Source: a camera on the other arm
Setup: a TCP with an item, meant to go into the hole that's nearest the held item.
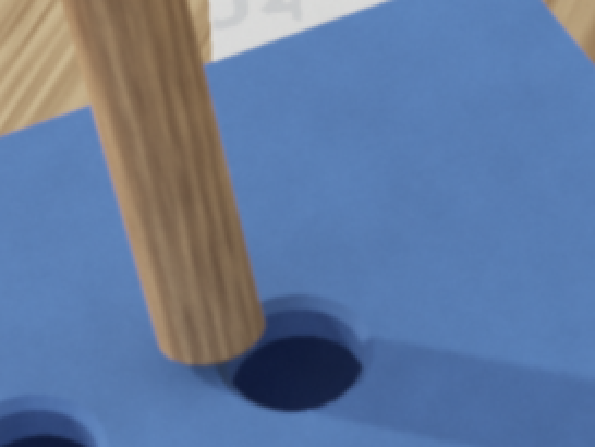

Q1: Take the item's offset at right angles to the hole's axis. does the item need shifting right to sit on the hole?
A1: yes

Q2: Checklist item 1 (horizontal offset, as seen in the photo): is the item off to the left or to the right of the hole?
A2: Left

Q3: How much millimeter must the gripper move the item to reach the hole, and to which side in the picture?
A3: 8 mm to the right

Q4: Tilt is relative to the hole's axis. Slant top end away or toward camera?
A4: toward

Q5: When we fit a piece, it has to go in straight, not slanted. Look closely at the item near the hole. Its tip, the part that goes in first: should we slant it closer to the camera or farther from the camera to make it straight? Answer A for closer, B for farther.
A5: B

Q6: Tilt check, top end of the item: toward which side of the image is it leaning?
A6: Left

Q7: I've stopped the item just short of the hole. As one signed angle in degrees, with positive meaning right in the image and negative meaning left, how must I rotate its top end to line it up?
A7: 4°

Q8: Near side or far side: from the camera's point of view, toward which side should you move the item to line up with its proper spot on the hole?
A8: Near side
